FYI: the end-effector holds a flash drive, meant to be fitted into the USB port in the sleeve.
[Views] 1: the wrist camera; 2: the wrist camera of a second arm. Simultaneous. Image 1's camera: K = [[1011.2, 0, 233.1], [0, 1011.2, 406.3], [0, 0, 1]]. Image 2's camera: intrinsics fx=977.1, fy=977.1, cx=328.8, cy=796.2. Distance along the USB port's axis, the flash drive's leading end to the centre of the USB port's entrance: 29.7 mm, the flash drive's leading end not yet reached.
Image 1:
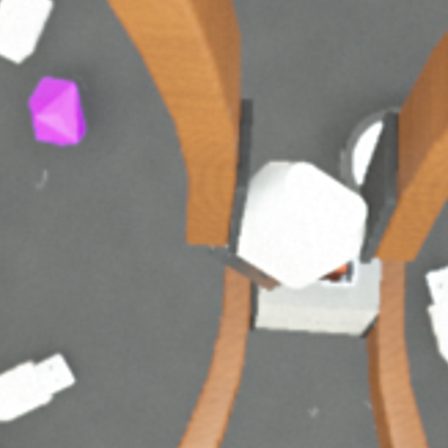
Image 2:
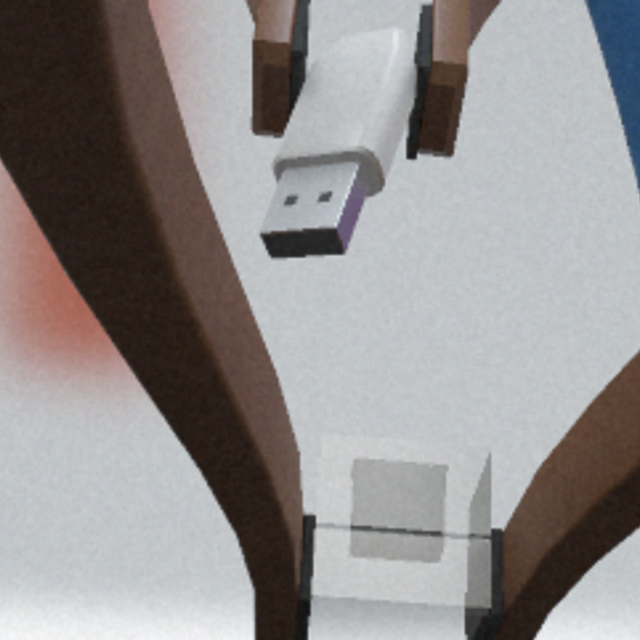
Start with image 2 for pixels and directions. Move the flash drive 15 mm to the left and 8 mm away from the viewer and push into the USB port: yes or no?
No. That move goes the wrong way. Tilt the flash drive's rear end 14° to the left, pivoting on its tip. Twist it 25° anticlockwise, as seen from its rear end. Move the flash drive 15 mm to the right and 8 mm away from the viewer. Then slide it straight in.
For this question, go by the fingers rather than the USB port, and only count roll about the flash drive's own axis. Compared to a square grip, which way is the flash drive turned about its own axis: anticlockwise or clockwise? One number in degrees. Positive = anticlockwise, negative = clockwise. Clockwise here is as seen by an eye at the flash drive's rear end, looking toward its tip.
-24
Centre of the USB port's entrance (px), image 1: (321, 269)
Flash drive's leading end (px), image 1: (245, 262)
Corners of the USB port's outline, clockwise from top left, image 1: (290, 254), (354, 258), (353, 284), (288, 279)
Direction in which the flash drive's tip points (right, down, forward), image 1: [-0.27, 0.08, 0.96]
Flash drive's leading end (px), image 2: (301, 244)
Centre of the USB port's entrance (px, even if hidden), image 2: (398, 473)
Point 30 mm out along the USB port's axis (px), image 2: (404, 293)
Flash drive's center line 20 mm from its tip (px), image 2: (342, 135)
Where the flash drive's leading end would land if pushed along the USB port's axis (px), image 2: (289, 431)
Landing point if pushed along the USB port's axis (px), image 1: (239, 301)
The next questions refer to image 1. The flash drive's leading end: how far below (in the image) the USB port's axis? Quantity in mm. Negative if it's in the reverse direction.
6
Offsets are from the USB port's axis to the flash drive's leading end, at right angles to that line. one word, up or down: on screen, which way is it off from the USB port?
down
